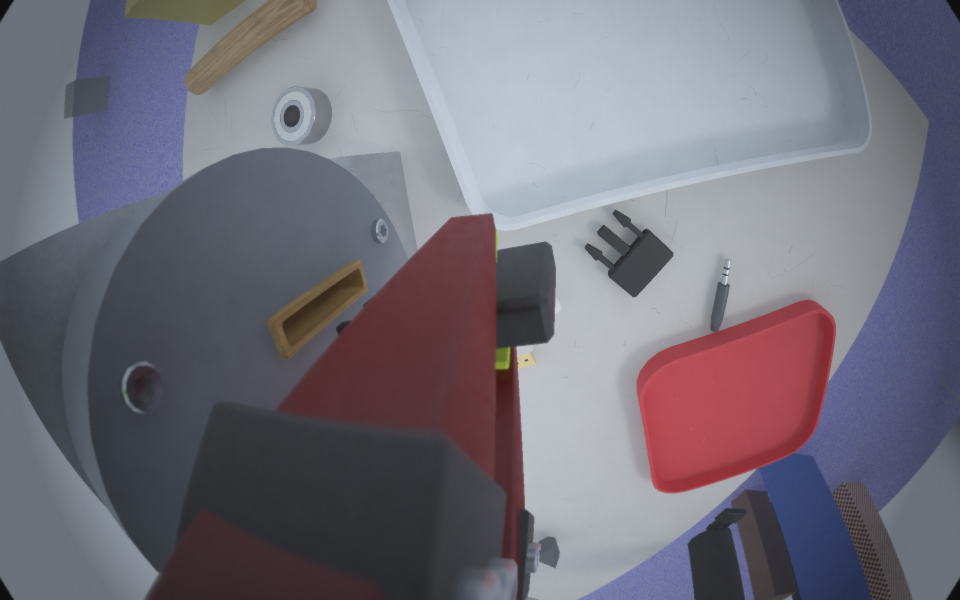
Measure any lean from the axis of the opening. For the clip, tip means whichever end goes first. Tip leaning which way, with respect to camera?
Away from the camera.
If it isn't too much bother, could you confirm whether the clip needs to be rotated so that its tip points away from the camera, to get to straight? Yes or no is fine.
No
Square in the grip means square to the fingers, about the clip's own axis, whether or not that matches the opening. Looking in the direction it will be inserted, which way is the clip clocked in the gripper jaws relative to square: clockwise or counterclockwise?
Clockwise
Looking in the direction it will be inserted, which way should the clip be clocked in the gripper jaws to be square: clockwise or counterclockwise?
Counterclockwise
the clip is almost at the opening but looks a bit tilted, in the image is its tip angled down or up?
its tip is angled down.
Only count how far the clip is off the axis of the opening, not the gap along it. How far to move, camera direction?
6 mm toward the camera.
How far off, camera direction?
6 mm too far from the camera.
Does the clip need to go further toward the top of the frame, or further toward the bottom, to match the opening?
Further toward the top
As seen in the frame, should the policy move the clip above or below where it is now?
Above
